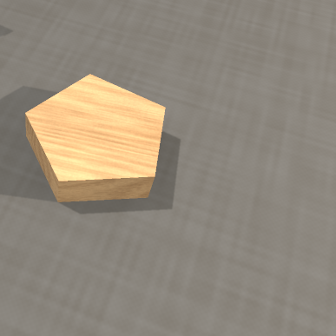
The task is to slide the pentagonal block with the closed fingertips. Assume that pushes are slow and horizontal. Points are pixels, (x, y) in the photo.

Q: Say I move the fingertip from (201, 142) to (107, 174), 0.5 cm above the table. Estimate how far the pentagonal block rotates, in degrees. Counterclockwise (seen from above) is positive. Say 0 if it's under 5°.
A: -37
